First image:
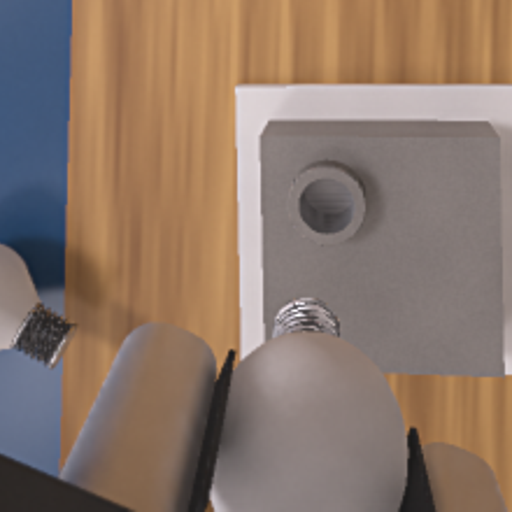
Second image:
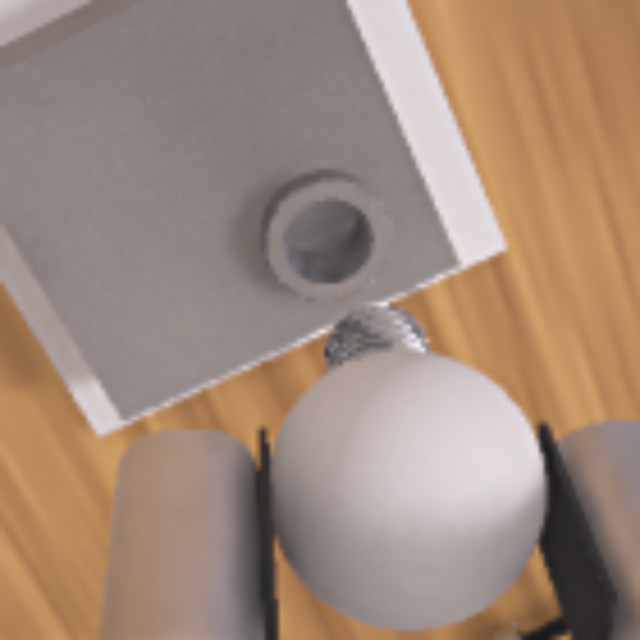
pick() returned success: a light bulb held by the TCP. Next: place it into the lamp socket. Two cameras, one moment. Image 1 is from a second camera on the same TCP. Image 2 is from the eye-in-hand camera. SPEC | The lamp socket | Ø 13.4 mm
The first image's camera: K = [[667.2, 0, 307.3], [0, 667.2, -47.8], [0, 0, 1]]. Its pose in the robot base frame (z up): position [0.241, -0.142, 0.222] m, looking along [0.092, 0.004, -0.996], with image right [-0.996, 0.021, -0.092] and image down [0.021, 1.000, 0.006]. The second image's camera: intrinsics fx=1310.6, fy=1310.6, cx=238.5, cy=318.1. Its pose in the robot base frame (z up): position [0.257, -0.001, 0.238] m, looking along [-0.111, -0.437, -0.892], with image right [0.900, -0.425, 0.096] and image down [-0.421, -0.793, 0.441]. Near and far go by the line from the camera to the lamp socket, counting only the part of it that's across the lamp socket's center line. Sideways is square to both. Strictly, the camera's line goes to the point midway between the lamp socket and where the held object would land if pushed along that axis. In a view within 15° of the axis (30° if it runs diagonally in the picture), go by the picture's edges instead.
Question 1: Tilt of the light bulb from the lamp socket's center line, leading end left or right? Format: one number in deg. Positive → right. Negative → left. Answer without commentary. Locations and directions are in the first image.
-5

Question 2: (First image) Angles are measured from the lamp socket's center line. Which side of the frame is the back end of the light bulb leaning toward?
Right

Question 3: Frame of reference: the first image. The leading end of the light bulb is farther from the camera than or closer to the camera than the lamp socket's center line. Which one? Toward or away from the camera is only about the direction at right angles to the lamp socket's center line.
Farther

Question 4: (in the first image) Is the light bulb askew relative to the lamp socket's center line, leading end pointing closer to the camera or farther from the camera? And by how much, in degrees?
1 degree farther
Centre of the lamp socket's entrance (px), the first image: (326, 206)
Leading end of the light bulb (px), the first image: (306, 329)
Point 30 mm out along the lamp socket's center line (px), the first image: (316, 266)
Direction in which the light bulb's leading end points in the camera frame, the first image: [0.00, 0.00, 1.00]
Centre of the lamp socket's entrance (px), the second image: (328, 242)
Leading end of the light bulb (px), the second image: (374, 346)
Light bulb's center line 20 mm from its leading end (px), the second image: (395, 444)
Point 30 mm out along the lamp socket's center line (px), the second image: (366, 336)
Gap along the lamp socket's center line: 42.3 mm
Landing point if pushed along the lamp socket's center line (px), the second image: (319, 210)
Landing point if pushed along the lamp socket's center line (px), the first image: (323, 228)

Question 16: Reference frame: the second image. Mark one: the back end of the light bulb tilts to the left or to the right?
left

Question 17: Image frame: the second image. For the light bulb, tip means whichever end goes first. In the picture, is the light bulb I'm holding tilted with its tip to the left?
No
